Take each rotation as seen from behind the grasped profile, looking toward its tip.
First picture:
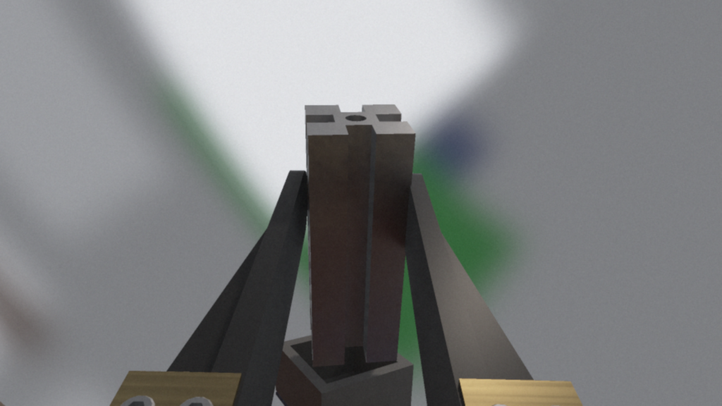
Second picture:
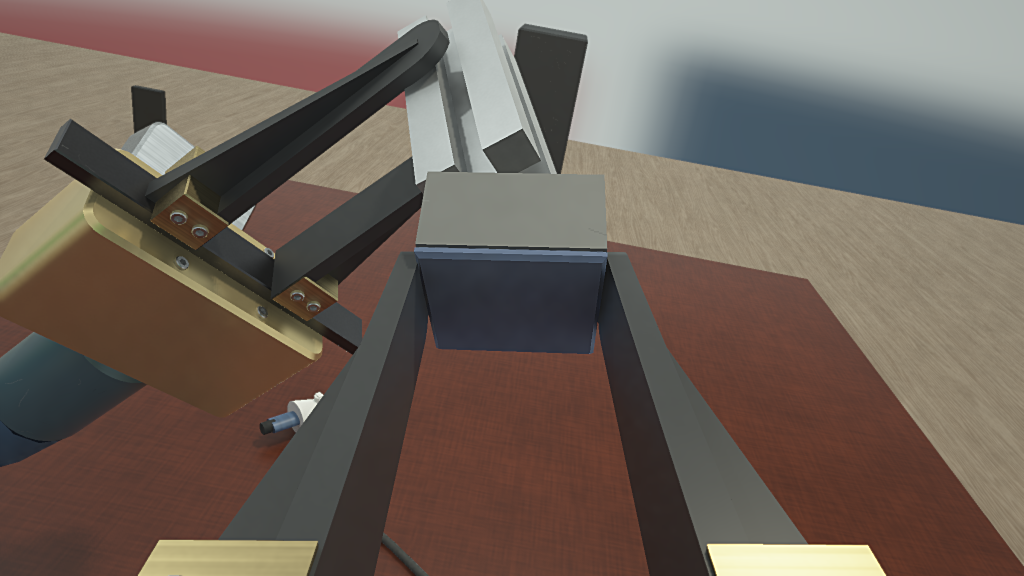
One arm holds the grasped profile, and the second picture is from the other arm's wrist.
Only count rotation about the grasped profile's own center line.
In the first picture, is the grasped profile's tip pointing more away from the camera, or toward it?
Away
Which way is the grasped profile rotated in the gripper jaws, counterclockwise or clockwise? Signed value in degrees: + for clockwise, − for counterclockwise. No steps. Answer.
-8
